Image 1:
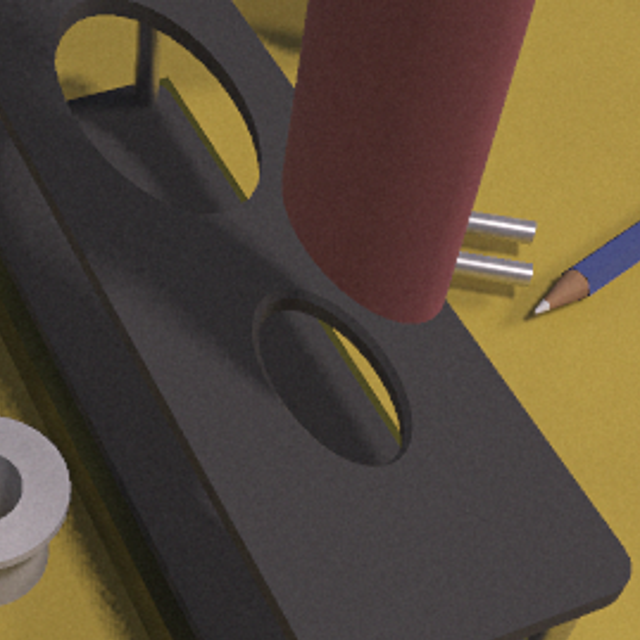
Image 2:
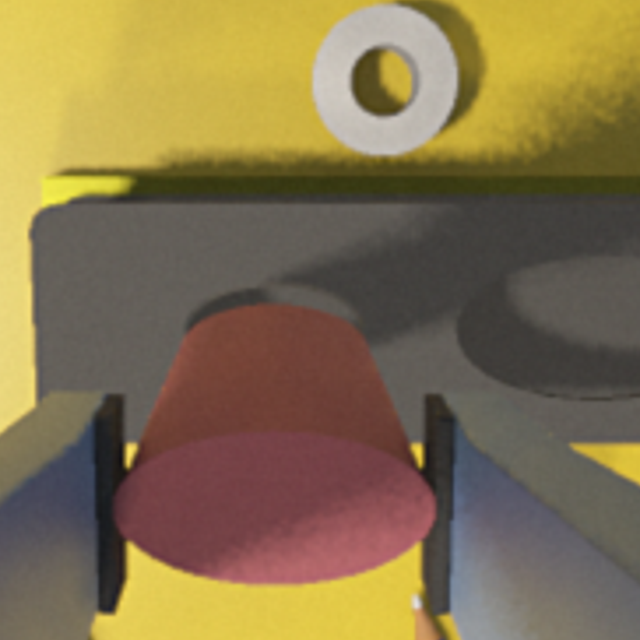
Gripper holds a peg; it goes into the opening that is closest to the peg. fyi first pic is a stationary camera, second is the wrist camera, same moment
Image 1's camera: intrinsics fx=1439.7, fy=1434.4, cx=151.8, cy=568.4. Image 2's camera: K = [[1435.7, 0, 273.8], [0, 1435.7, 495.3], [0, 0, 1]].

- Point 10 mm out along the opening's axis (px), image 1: x=340, y=327
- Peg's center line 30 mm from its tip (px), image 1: x=405, y=32
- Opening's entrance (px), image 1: x=330, y=374
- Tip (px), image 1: x=361, y=232
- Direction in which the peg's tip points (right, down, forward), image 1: [-0.04, 0.54, 0.84]
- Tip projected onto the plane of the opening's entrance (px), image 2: x=274, y=329
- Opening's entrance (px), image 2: x=274, y=329
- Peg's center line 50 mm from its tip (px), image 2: x=274, y=402
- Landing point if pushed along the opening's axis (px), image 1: x=330, y=374
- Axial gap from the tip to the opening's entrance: 0.0278 m
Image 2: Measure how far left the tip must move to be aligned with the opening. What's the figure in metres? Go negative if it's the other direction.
0.0000
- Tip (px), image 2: x=274, y=350
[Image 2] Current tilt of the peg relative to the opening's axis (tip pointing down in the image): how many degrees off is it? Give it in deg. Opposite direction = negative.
0
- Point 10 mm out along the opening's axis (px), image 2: x=274, y=336
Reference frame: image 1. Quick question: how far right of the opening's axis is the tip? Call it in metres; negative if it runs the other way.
0.0000
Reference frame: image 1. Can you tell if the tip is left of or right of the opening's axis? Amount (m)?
0.0000 m
